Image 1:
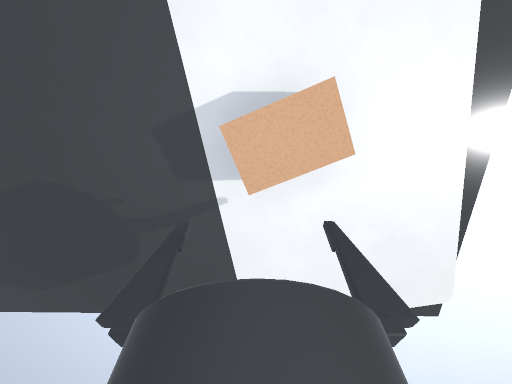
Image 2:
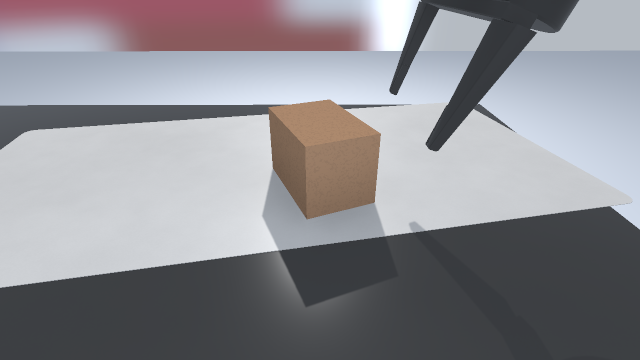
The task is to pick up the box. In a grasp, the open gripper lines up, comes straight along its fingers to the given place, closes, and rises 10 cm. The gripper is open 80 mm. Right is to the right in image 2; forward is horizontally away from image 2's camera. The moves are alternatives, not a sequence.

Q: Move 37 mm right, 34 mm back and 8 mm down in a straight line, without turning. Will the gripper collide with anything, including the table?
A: No

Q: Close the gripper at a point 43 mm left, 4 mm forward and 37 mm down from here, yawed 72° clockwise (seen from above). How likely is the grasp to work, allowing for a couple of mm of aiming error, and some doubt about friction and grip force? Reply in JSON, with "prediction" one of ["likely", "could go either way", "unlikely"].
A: {"prediction": "likely"}

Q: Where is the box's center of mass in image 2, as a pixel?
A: (319, 153)

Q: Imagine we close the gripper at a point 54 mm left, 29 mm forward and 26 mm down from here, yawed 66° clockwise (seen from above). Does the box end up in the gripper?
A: Yes.

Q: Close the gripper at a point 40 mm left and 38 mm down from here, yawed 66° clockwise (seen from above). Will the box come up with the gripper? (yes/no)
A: yes

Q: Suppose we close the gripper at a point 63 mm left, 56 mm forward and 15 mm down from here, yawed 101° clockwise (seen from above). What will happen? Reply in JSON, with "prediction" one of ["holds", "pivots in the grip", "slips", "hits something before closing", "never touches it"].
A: {"prediction": "slips"}

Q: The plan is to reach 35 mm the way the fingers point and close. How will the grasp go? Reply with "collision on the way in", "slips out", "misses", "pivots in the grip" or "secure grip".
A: misses

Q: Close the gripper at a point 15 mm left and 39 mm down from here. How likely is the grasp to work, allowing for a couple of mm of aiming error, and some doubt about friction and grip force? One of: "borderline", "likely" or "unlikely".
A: unlikely

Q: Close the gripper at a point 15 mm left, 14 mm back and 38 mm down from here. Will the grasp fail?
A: Yes

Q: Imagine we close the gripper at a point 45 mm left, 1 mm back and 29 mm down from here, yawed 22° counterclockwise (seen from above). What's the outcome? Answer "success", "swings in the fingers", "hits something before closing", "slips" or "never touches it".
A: hits something before closing

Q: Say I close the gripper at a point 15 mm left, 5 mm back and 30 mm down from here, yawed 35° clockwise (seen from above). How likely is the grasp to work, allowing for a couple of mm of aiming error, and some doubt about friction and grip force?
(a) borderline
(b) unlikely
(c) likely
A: b
